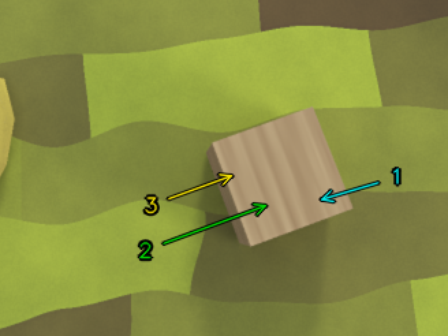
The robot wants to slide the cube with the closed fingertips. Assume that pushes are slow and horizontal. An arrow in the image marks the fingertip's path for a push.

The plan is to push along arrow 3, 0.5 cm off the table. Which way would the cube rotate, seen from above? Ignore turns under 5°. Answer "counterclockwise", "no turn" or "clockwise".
clockwise
